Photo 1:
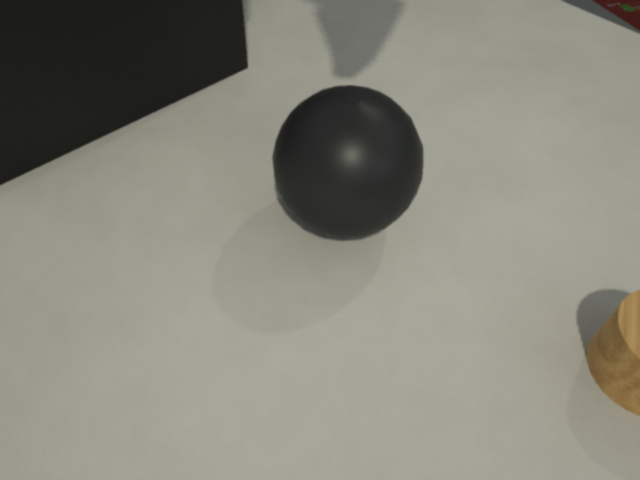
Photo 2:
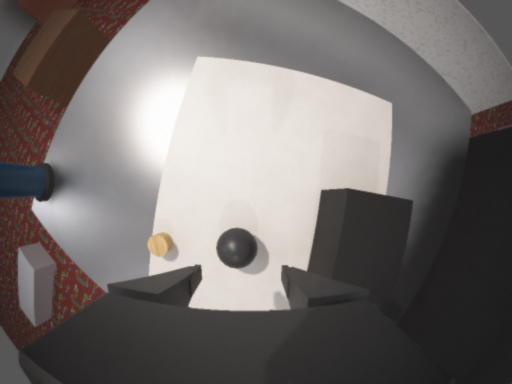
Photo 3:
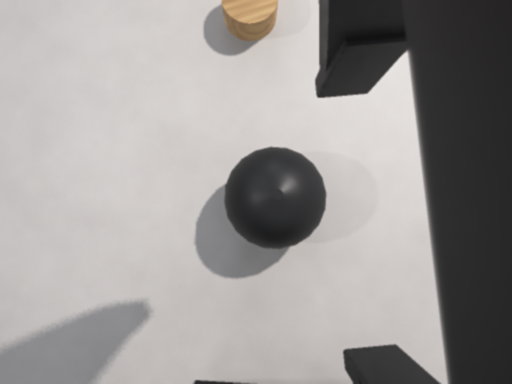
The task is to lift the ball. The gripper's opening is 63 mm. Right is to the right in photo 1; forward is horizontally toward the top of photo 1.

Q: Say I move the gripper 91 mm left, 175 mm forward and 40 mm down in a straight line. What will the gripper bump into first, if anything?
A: Nothing
